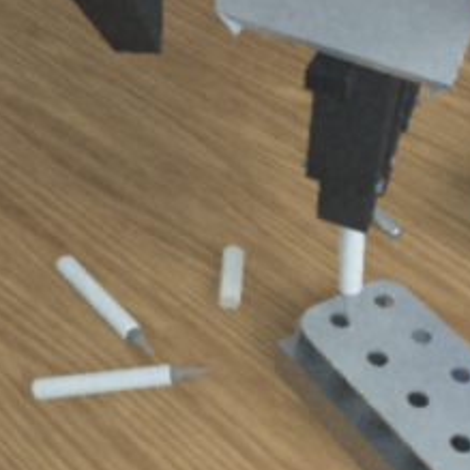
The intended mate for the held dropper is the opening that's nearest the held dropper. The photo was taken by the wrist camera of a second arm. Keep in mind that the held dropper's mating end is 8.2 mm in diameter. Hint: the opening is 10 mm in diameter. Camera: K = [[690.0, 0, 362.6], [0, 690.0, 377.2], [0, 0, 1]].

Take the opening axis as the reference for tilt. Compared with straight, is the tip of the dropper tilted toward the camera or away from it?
The tip is tilted 5° toward the camera.
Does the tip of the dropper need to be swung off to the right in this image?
No.
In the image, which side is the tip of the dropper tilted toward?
Right
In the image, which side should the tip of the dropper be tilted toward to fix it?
Left
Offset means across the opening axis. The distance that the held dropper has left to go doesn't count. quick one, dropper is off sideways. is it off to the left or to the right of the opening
to the right
